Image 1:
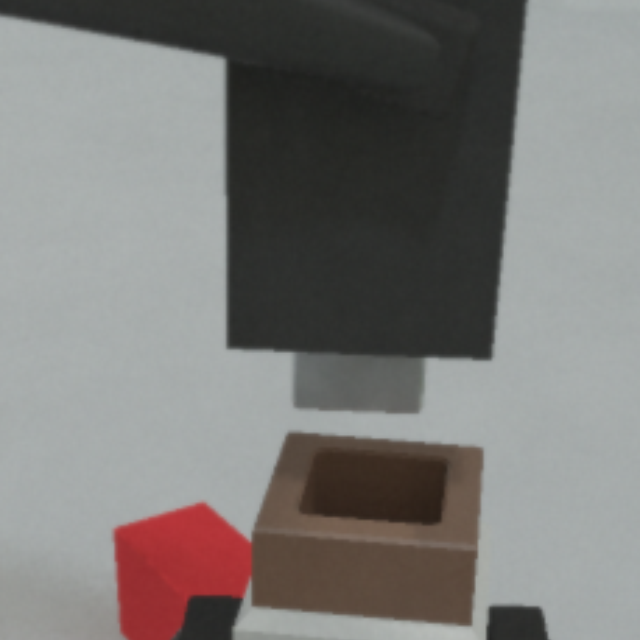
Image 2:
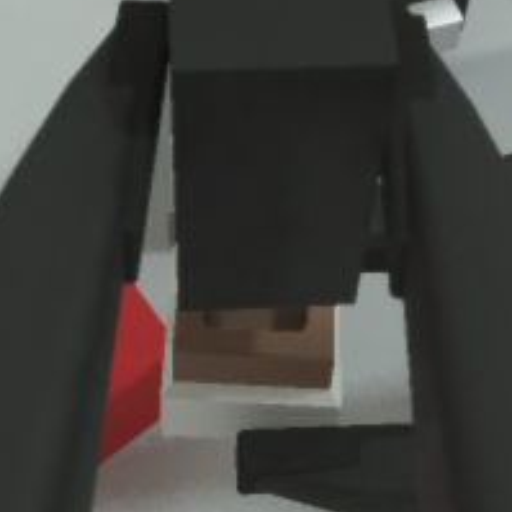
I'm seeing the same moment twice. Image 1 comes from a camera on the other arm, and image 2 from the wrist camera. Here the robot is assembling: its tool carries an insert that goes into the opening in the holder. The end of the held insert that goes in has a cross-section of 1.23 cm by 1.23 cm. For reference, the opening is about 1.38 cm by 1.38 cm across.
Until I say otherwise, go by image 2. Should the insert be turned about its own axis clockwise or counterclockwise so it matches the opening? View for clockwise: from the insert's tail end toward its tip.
clockwise

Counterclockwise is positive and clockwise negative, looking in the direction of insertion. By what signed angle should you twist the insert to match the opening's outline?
-5.5°

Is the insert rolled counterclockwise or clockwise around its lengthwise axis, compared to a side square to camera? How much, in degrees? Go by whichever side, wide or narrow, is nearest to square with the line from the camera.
counterclockwise, 6.7 degrees

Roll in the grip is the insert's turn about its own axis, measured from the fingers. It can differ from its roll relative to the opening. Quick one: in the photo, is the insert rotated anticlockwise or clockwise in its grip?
It's rotated anticlockwise in its grip.

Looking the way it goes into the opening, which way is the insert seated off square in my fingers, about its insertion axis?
Counterclockwise

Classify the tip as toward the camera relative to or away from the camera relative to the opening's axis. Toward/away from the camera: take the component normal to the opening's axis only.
toward

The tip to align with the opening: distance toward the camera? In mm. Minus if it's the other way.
-2.1

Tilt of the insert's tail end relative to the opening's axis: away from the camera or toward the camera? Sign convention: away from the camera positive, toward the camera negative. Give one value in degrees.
+0.3
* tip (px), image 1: (357,385)
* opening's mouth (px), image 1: (375,484)
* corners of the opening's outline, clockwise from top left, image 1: (316,447), (448,458), (440,524), (296,512)
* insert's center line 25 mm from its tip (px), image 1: (369,131)
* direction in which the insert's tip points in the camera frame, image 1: [-0.04, 0.91, 0.41]
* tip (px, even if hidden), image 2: (258,252)
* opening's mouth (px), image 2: (256,278)
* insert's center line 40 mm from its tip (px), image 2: (270,58)
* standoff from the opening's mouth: 10.6 mm
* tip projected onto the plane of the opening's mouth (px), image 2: (256,293)
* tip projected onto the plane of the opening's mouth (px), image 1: (354,482)
